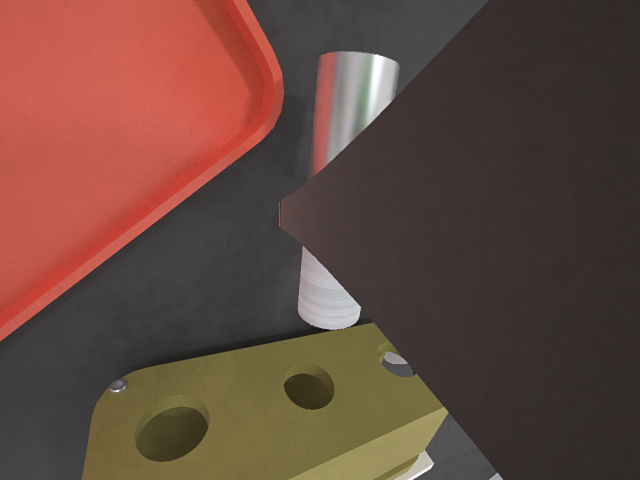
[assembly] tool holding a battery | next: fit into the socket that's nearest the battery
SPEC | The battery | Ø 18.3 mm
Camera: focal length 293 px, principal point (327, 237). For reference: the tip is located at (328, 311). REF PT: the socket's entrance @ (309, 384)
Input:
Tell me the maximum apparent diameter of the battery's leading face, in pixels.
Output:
62 px
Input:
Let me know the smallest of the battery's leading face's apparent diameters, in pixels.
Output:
34 px
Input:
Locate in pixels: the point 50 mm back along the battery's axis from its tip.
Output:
(350, 132)
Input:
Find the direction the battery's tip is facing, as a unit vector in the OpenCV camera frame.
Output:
[-0.10, 0.94, 0.32]
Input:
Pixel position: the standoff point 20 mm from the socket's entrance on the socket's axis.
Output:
(322, 344)
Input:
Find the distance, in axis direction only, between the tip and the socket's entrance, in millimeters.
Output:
37.9 mm
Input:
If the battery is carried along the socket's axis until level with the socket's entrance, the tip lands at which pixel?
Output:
(302, 396)
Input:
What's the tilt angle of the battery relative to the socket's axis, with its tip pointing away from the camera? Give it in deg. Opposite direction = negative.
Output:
-4
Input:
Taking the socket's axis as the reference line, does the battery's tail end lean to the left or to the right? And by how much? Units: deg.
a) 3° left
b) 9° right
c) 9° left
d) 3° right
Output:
c
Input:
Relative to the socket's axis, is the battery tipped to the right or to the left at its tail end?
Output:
left
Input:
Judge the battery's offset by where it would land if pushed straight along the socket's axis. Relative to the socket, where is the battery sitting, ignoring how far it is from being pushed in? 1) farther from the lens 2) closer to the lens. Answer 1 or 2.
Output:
2
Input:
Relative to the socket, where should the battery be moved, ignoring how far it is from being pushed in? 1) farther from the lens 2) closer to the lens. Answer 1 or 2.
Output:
1
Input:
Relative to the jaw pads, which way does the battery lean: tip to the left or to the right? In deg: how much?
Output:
right, 4°
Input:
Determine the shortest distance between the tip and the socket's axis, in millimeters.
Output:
5.6 mm
